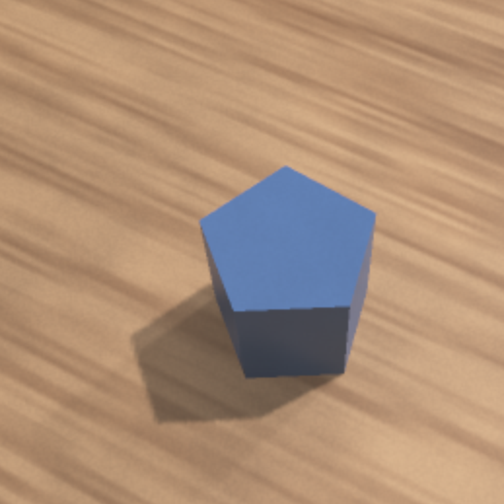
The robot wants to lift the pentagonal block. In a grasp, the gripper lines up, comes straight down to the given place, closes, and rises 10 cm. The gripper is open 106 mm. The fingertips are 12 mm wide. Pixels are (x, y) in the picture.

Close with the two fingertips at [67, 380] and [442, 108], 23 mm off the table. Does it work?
Yes.
